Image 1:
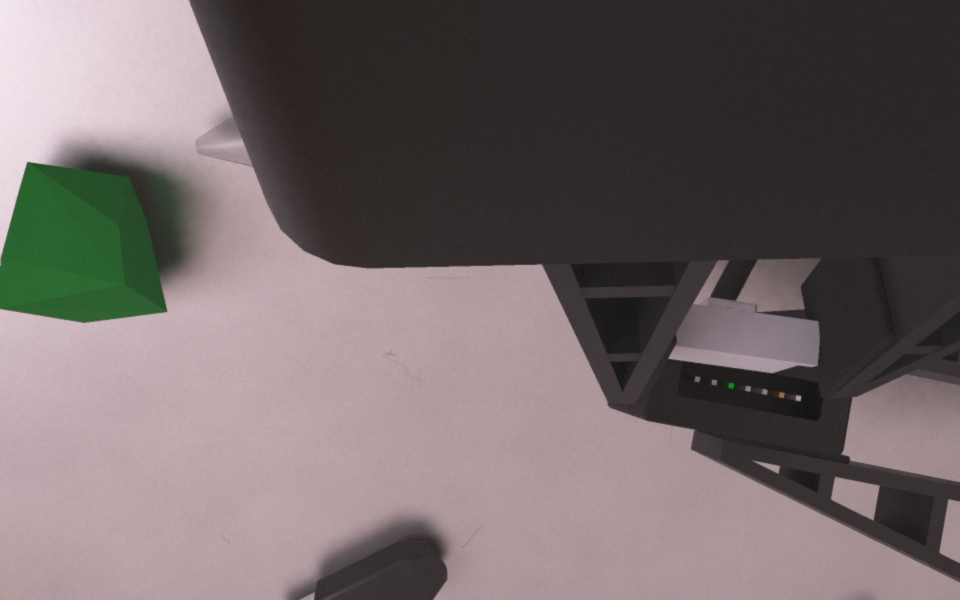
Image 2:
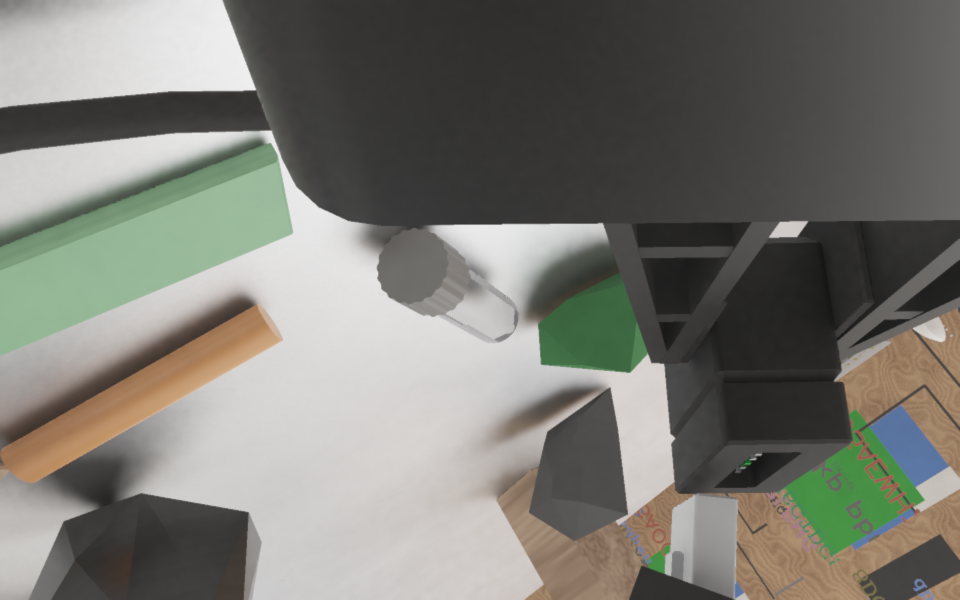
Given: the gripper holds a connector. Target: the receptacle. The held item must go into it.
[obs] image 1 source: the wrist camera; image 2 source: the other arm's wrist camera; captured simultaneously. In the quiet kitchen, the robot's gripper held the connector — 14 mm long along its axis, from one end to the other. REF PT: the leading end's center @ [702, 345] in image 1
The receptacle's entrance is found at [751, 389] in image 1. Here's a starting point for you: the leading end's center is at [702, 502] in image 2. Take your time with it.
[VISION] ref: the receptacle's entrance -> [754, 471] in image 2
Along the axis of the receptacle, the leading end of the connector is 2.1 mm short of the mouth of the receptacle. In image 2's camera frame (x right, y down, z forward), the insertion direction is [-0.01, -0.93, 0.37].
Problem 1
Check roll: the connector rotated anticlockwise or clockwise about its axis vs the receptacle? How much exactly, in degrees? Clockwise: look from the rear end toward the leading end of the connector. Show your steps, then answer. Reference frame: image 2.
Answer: Across its leading end, its midline runs from [682, 500] to [722, 504]
Matched to the receptacle, that would run from [683, 500] to [722, 504]
So it's rolled about 2° anticlockwise
Answer: Anticlockwise, 2°

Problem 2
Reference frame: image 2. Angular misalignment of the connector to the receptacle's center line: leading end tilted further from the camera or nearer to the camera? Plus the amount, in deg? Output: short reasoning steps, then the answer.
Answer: Leading end at [702, 502]
10 mm back along its center line: [699, 583]
If it were straight, that would be at [710, 583]
The difference has a component of 0.4 px further from the camera
At about 0.78 px/mm, that's 0.4 / 0.78 = 0.5 mm
Its rear end leans asin(0.5 / 10) = 3° that way, so its leading end points nearer to the camera
Answer: Nearer, 3°

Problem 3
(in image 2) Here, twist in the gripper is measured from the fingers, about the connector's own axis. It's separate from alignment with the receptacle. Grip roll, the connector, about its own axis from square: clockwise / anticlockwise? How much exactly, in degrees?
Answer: Clockwise, 9°

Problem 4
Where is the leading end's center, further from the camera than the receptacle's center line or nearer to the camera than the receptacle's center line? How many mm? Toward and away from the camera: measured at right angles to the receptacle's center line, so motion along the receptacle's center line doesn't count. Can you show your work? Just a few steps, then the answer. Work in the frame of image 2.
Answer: Image 2: leading end at [702, 502], receptacle at [754, 471]
Image 1: leading end at [702, 345], receptacle at [751, 389]
Let g be the gap along the axis, d the offset away from image 2's camera, and s the offset to the right in image 2
s ≈ -6.6 mm
In image 2 it looks 3.5 mm out along the axis: 0.98 g + 0.19 d + 0.01 s = 3.5
In image 1 it looks -7.3 mm out along the axis: 0.35 g - 0.92 d + 0.2 s = -7.3
Solving: g = 2.2 mm, d = 7.3 mm
Answer: Further, 7.3 mm

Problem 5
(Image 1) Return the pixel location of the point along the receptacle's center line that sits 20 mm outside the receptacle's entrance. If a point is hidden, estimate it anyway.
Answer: [812, 398]

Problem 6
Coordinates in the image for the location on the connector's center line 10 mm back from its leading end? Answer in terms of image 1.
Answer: [721, 335]

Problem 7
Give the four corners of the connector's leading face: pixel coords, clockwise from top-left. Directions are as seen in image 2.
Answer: [672, 507], [695, 492], [738, 496], [708, 511]

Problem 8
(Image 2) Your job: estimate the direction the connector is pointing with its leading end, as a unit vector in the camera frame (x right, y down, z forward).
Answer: [0.11, -0.95, 0.29]

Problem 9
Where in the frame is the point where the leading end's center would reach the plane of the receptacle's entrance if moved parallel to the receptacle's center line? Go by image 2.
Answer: [700, 486]

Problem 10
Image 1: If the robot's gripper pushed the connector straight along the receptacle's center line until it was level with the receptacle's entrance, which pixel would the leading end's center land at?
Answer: [697, 345]
